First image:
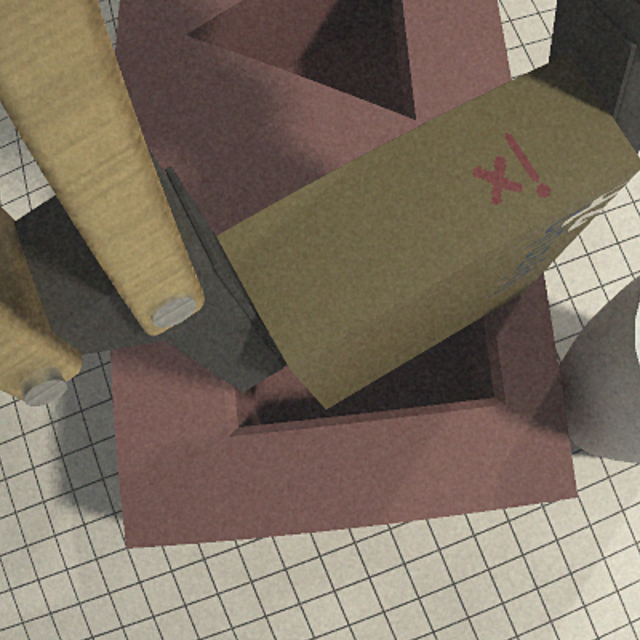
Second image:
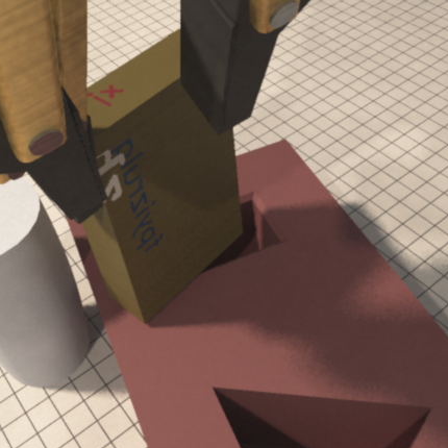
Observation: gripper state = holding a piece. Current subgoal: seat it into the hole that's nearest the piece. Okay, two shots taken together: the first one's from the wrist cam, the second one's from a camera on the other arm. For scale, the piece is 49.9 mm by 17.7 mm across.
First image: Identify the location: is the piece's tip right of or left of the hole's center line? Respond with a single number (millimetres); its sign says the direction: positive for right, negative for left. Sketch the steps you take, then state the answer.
Leading end at (406, 313), hole at (359, 357)
Gap along the axis ≈ 2.0 mm
Pushed straight in, it lands at (406, 315)
Its miss has a component of 45.8 px right
Scale that way ≈ 4.65 px/mm
Offset = 45.8 / 4.65 = 9.8 mm
Answer: 9.8
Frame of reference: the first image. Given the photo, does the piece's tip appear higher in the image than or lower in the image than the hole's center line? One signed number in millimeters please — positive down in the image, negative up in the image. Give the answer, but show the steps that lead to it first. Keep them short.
Leading end at (406, 313), hole at (359, 357)
Gap along the axis ≈ 2.0 mm
Pushed straight in, it lands at (406, 315)
Its miss has a component of 42.5 px up in the image
Scale that way ≈ 4.58 px/mm
Offset = 42.5 / 4.58 = 9.3 mm
Answer: -9.3
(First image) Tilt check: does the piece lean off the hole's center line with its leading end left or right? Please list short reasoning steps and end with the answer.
Leading end at (406, 313)
50 mm back along its center line: (422, 254)
If it were straight, that would be at (409, 240)
The difference has a component of 13.4 px right
At about 6.61 px/mm, that's 13.4 / 6.61 = 2.0 mm
Its upper end leans asin(2.0 / 50) = 2° that way, so its leading end points left
Answer: left
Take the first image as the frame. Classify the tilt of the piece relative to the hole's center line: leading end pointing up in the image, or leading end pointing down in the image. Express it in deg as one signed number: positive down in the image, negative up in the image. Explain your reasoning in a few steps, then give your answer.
Leading end at (406, 313)
50 mm back along its center line: (422, 254)
If it were straight, that would be at (409, 240)
The difference has a component of 12.8 px down in the image
At about 6.3 px/mm, that's 12.8 / 6.3 = 2.0 mm
Its upper end leans asin(2.0 / 50) = 2° that way, so its leading end points up in the image
Answer: -2
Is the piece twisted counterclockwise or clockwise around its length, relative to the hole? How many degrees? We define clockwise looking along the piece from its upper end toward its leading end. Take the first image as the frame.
24 degrees counterclockwise
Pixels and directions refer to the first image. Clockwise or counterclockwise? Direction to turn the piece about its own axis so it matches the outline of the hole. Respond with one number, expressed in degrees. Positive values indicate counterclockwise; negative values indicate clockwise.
-24
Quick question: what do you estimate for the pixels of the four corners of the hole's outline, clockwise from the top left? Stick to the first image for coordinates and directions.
(227, 318), (480, 289), (495, 396), (236, 426)
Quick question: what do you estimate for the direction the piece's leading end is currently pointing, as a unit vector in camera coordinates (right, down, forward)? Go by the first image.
[-0.15, 0.16, 0.98]
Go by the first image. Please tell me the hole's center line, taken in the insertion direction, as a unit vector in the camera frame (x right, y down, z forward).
[-0.11, 0.20, 0.97]
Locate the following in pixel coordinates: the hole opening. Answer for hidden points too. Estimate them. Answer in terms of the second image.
(198, 241)
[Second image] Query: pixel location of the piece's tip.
(178, 263)
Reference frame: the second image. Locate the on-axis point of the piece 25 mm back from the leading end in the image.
(167, 216)
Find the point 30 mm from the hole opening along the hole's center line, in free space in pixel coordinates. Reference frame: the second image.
(192, 184)
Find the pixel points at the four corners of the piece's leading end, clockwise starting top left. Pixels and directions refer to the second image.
(110, 296), (207, 211), (242, 233), (145, 324)
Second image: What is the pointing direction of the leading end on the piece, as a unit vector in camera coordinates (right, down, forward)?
[0.12, 0.69, 0.72]
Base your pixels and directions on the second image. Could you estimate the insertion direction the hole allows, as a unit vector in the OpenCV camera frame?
[0.07, 0.67, 0.74]
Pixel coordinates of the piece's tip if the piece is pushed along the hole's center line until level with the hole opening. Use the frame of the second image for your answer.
(179, 267)
